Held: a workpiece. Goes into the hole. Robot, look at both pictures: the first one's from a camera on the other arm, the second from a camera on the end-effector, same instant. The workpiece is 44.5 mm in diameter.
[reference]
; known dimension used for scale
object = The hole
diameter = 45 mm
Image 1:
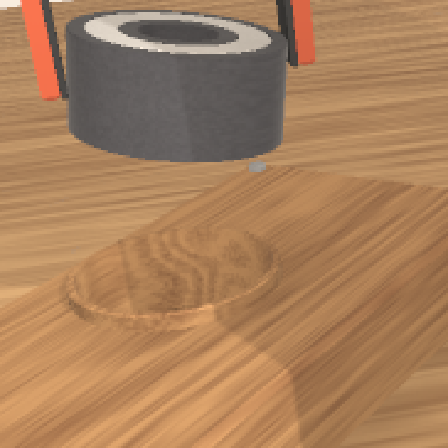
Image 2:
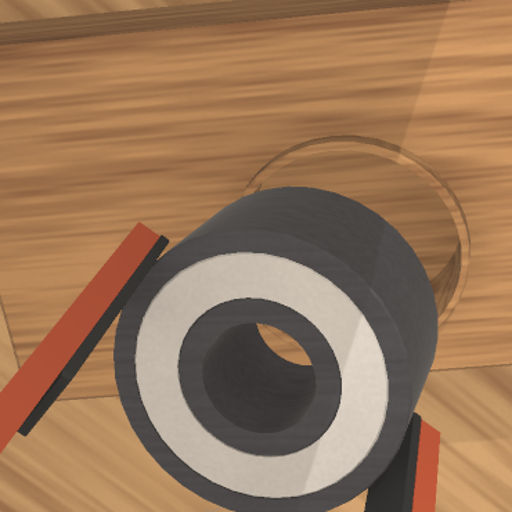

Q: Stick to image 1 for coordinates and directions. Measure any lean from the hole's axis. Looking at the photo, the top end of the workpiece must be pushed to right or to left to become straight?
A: left
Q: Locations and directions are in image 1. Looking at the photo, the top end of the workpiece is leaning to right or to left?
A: right
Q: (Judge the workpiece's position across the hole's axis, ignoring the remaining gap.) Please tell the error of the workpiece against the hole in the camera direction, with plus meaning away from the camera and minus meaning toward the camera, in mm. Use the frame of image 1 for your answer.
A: -3 mm
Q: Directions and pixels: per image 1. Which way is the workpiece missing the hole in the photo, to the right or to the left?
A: It's missing it to the right.
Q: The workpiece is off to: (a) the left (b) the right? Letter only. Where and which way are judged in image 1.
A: b
